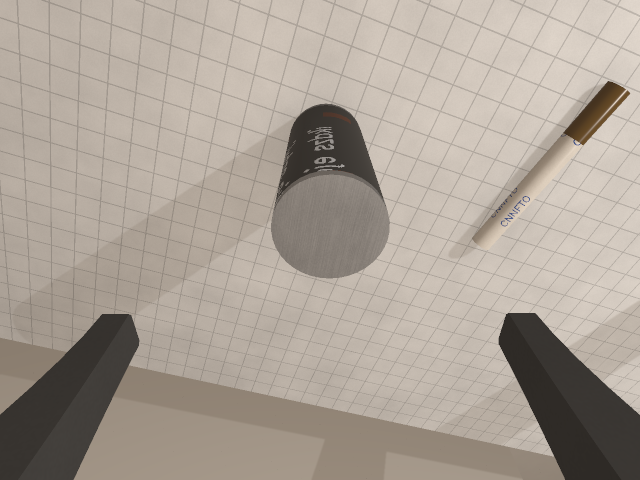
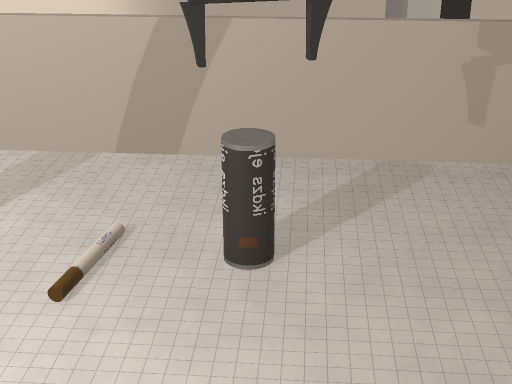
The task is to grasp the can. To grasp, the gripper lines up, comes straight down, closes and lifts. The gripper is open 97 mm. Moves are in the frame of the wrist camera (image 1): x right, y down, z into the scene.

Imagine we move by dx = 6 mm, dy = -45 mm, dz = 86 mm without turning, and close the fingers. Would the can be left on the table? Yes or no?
No

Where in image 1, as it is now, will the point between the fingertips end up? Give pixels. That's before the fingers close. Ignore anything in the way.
[331, 194]

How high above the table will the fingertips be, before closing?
113 mm
